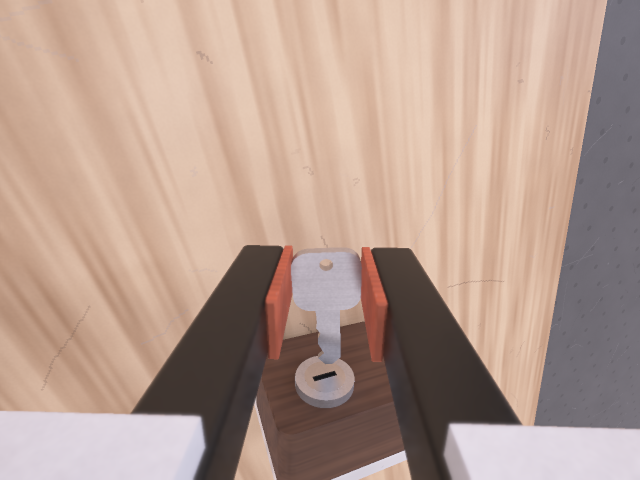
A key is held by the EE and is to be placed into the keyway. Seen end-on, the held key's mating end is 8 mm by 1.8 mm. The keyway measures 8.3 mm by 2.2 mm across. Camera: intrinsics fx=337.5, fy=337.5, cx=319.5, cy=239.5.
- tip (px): [328, 362]
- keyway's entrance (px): [324, 376]
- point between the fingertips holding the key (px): [326, 268]
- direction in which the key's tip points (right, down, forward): [0.03, 0.89, 0.45]
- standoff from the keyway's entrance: 2.8 mm
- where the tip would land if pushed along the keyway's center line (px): [328, 368]
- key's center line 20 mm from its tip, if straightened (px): [331, 313]
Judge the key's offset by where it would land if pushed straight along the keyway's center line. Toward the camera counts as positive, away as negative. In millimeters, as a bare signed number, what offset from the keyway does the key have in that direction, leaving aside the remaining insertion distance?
-3.7
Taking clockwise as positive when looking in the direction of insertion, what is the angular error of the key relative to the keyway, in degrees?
21°
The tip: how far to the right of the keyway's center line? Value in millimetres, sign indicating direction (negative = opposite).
1.1
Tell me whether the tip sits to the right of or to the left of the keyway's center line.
right
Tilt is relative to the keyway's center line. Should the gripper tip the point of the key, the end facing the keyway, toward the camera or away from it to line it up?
Toward the camera
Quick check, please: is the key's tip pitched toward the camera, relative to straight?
No
